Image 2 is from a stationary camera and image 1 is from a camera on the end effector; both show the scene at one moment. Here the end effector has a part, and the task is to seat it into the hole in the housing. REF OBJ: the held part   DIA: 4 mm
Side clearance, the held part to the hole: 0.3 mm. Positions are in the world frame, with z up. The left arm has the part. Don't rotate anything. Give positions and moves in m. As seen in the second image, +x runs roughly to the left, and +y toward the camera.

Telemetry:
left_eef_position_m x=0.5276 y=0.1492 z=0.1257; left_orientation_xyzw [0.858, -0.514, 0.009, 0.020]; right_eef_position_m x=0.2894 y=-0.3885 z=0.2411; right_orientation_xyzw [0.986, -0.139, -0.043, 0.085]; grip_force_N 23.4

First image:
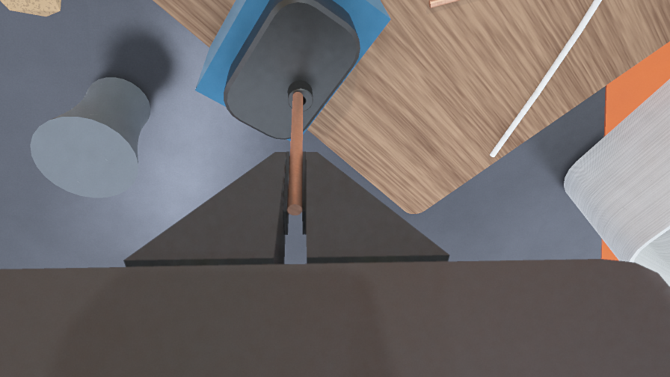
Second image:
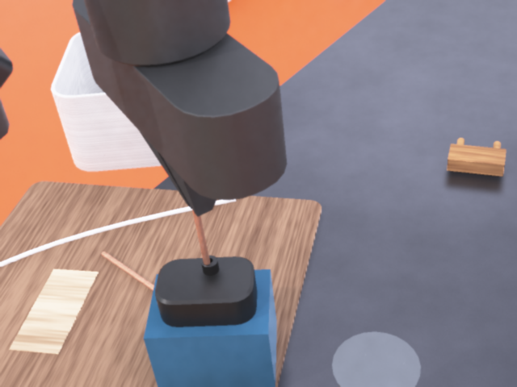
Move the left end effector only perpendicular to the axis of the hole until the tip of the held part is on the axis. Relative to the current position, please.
x=-0.0014 y=-0.0020 z=0.0000
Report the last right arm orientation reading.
[0.986, -0.139, -0.043, 0.085]
